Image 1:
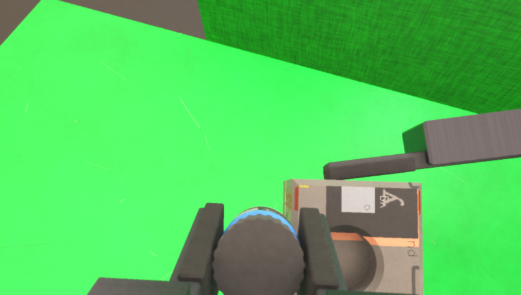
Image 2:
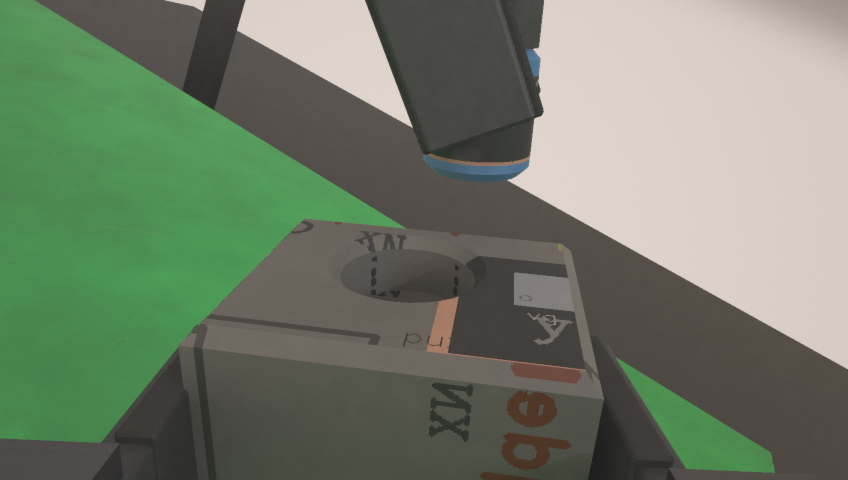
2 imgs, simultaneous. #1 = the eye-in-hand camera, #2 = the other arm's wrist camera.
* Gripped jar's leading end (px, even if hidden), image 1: (260, 239)
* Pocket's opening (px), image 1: (345, 264)
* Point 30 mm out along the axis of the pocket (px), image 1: (370, 288)
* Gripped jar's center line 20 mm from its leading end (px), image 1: (259, 251)
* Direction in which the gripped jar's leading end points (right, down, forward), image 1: [0.01, 0.10, 0.99]
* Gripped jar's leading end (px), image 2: (475, 170)
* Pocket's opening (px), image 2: (408, 264)
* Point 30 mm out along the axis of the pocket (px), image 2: (415, 85)
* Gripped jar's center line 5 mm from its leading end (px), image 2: (477, 146)
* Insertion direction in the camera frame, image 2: [-0.05, 0.92, 0.38]
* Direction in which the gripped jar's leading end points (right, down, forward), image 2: [-0.04, 0.93, 0.37]
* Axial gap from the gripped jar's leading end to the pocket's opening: 9.6 mm
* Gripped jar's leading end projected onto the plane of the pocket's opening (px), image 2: (471, 212)
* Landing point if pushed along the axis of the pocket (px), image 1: (260, 235)

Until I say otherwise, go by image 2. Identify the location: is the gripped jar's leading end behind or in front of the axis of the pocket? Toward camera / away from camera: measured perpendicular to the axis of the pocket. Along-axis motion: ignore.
Behind

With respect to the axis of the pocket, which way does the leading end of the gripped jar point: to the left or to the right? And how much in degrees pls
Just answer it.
0.4° right

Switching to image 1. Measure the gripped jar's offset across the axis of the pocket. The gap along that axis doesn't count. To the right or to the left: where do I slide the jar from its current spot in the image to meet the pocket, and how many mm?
To the right, 29.5 mm

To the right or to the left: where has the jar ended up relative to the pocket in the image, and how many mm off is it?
To the left, 29.5 mm
